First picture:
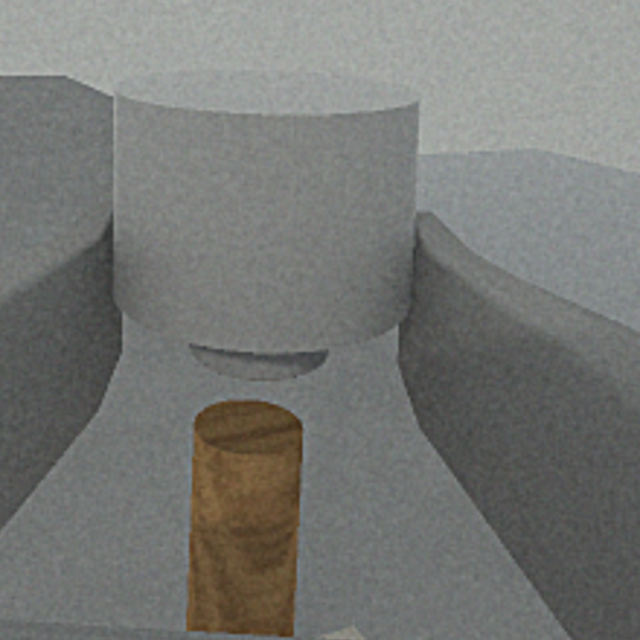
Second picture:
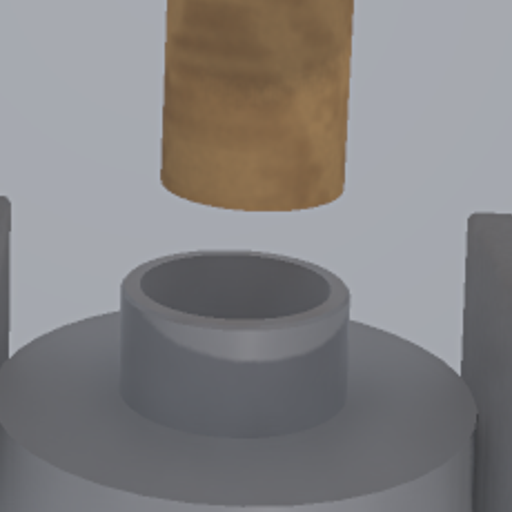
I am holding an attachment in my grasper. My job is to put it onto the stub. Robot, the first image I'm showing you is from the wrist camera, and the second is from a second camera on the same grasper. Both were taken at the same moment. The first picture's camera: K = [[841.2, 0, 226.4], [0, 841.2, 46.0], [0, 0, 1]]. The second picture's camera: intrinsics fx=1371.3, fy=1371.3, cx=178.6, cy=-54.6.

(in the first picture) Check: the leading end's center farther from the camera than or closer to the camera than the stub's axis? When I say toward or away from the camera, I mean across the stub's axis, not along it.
farther
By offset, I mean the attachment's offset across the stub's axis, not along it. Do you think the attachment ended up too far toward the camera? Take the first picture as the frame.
No
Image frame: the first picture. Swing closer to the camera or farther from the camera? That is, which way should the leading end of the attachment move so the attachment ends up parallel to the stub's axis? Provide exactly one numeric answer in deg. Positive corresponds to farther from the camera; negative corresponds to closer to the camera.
-2
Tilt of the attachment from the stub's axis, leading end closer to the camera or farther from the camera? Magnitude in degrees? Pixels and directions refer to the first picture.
farther, 2°
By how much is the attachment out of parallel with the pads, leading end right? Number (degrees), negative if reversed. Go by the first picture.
0
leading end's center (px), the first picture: (258, 348)
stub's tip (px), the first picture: (248, 425)
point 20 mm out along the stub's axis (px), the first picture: (254, 282)
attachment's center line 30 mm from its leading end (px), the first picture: (264, 135)
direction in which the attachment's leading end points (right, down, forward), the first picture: [-0.02, 1.00, 0.09]
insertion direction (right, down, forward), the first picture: [-0.04, 1.00, 0.06]
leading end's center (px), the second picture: (235, 284)
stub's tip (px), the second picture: (252, 182)
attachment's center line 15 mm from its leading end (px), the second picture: (230, 455)
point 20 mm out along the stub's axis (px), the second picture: (241, 415)
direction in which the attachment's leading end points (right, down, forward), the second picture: [0.02, -1.00, -0.09]
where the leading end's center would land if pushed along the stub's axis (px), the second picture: (240, 172)
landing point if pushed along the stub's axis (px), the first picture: (256, 416)
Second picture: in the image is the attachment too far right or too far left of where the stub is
too far left
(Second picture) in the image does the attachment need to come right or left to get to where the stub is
right
